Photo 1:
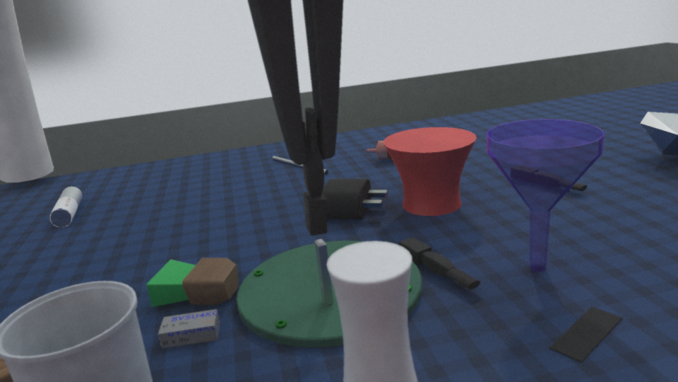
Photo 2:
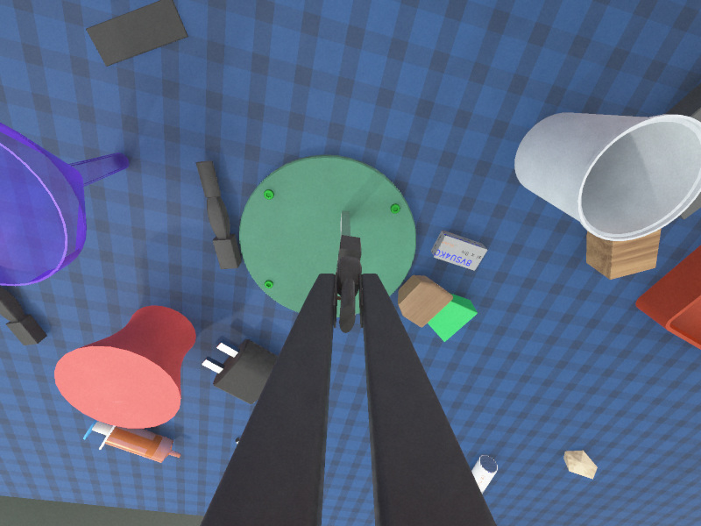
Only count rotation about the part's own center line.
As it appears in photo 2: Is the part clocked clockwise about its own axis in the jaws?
yes
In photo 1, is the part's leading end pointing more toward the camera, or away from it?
away
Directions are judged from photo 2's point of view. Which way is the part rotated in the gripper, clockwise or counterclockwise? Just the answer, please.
clockwise
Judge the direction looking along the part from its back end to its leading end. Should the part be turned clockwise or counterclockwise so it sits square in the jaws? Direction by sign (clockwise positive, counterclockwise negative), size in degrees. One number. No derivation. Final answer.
-9
